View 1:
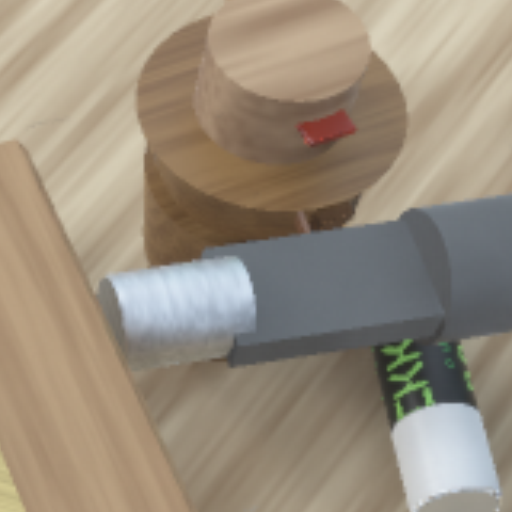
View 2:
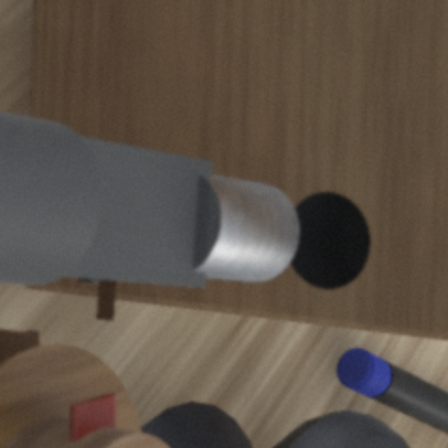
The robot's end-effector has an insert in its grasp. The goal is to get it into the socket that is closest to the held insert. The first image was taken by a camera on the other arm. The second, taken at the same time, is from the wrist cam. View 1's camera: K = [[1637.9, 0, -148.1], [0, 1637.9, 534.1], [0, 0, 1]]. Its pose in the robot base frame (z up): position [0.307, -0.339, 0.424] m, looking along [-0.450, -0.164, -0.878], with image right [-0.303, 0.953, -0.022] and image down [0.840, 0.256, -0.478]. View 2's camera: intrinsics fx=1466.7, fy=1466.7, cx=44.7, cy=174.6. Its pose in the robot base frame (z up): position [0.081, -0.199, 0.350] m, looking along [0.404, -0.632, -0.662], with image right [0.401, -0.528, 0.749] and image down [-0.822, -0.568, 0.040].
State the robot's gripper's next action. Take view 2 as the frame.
Tilt the insert's back end 6° down in the image, pivoting on its leading end. Move the insert 1.6 mm down in the image and 4.8 mm toward the camera. Then slide it straight in.
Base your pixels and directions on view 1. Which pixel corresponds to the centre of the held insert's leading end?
[110, 324]
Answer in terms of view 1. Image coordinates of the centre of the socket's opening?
[44, 314]
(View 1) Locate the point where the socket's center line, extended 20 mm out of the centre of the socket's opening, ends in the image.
[181, 278]
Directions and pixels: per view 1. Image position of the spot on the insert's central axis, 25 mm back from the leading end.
[281, 298]
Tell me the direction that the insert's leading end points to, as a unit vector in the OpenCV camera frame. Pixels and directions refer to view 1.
[-0.98, 0.16, -0.10]
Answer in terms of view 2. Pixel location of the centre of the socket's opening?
[326, 240]
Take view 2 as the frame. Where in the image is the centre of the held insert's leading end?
[259, 232]
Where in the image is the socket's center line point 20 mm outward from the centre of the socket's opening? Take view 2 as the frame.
[248, 245]
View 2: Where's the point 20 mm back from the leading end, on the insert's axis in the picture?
[171, 221]
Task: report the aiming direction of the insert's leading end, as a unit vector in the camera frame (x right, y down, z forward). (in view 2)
[0.68, 0.11, 0.73]
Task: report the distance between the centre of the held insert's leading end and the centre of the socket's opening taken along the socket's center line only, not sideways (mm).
9.8 mm
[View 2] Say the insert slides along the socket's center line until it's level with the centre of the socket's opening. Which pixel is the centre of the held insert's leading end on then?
[296, 230]
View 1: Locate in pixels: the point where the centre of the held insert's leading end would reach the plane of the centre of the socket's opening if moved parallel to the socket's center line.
[44, 342]
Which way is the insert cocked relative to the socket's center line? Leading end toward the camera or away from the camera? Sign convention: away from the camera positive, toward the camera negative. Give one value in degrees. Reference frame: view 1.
+2
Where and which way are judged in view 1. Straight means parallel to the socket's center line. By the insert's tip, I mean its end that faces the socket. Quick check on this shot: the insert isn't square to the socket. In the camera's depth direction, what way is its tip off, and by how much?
Away from the camera, 2°
